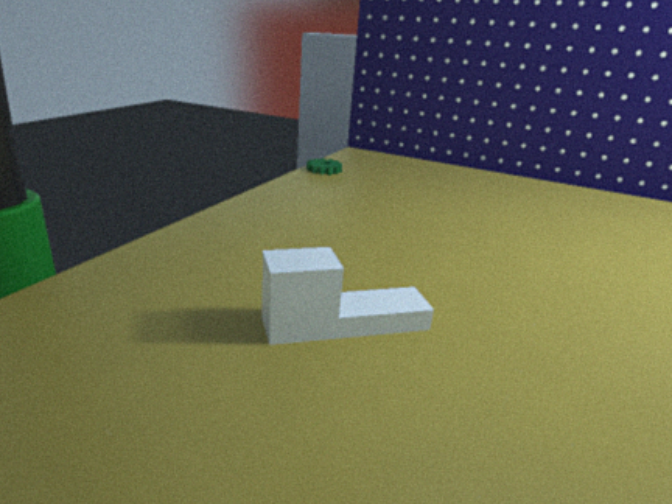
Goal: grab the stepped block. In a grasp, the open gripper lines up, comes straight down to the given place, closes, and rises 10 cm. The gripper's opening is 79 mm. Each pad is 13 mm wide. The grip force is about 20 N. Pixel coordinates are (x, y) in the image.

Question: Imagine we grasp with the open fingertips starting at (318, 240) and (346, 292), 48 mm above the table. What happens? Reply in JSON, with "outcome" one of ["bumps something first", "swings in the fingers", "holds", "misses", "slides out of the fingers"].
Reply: {"outcome": "holds"}
